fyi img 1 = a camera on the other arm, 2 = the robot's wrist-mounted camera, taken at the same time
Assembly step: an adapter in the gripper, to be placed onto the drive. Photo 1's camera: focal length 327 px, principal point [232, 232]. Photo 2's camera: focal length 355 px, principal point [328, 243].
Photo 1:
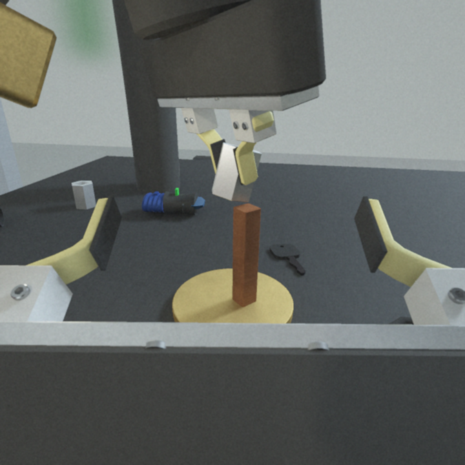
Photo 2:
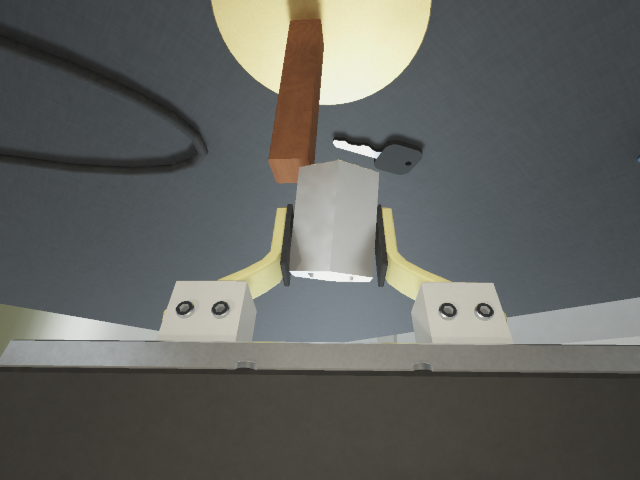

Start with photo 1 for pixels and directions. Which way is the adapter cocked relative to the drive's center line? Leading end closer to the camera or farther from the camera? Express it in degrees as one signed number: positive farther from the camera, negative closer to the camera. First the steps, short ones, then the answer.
If it were straight, the adapter would be seen about 72° from end-on
It's seen about 79° from end-on
Its rear end leans 79 - 72 = 7° farther from the camera, so its leading end points closer to the camera
Answer: -7
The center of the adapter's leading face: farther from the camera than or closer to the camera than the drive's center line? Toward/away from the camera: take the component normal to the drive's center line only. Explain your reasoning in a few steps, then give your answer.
Photo 1: leading end at [229, 196], drive at [247, 207]
Photo 2: leading end at [339, 177], drive at [291, 171]
Let g be the gap along the axis, d the offset away from photo 1's camera, and s the offset to the right in photo 1
s ≈ -11.0 mm
In photo 1 it looks 7.3 mm out along the axis: 0.94 g + 0.33 d + 0.01 s = 7.3
In photo 2 it looks 14.9 mm across the axis (right is positive): 0.91 d - 0.41 s = 14.9
Solving: g = 3.9 mm, d = 11.4 mm
Answer: farther
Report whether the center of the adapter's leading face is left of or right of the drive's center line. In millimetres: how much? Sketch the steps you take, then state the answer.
Leading end at [229, 196], drive at [247, 207]
Gap along the axis ≈ 3.8 mm
Pushed straight on, it lands at [229, 201]
Its miss has a component of 17.4 px left
Scale that way ≈ 1.58 px/mm
Offset = 17.4 / 1.58 = 11.0 mm
Answer: left, 11.0 mm
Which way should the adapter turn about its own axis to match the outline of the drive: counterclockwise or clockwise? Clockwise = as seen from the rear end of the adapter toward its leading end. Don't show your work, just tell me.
counterclockwise
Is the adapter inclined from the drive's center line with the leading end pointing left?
yes
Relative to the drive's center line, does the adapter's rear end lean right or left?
right
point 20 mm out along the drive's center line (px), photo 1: [248, 176]
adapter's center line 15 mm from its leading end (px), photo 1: [235, 173]
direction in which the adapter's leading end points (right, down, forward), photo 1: [-0.24, 0.92, 0.30]
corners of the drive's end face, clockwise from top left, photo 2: [267, 159], [307, 158], [313, 182], [276, 183]
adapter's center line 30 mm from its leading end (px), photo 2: [331, 273]
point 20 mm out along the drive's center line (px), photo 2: [285, 225]
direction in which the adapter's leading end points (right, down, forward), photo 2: [0.08, -0.98, 0.19]
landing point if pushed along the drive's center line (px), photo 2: [339, 167]
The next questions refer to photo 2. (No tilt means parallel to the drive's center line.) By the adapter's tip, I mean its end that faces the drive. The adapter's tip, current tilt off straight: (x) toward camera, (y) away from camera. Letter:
x
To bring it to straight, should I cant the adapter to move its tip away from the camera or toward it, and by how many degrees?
Tip away from the camera, 15°
